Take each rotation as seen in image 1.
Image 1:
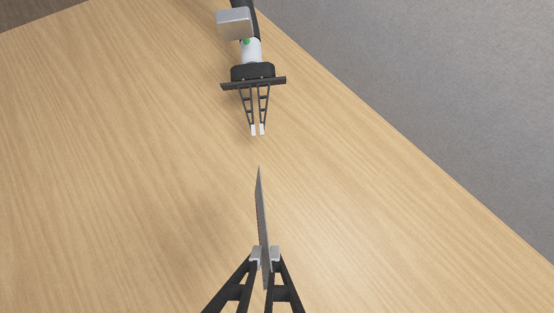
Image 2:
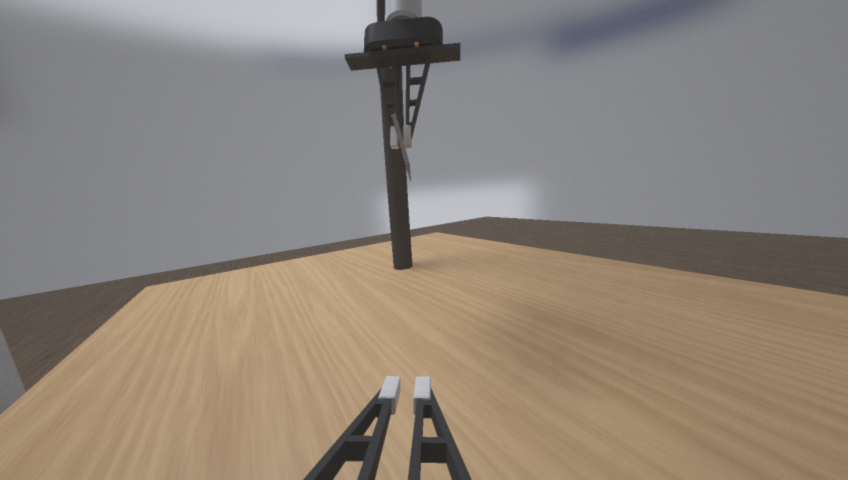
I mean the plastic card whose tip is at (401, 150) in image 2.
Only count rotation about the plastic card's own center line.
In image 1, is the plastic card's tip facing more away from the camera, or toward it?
away
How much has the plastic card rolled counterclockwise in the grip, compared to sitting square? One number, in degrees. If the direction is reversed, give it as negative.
-11
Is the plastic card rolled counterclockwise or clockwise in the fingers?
clockwise
